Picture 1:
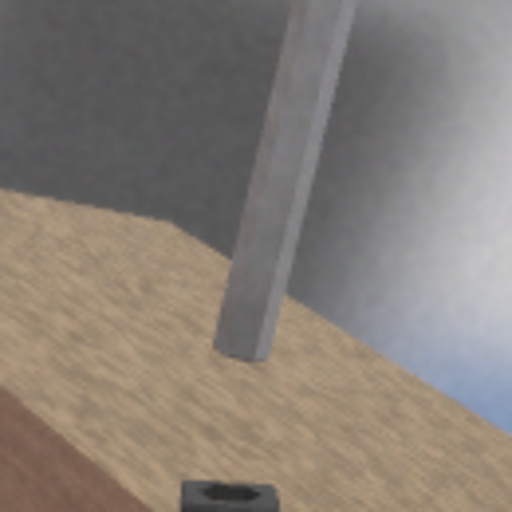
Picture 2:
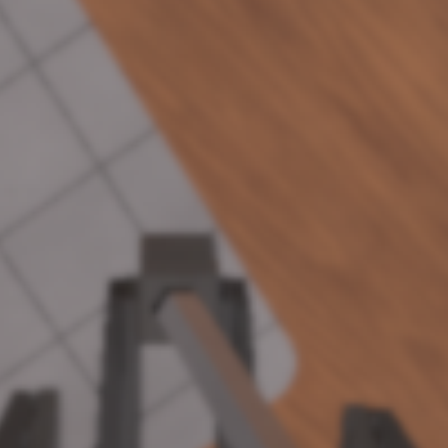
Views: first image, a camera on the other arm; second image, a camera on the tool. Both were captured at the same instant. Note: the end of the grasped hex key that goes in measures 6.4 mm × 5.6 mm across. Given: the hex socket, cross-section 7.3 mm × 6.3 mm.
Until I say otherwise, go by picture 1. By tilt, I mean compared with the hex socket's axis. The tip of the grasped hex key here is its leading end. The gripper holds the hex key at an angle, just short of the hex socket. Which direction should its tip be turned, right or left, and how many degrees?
Right, 9.7 degrees

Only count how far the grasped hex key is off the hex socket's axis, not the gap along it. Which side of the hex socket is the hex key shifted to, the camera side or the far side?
The far side, 3.7 mm.

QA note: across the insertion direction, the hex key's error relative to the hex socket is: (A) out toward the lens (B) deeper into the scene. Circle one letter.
B

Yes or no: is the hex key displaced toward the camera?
No
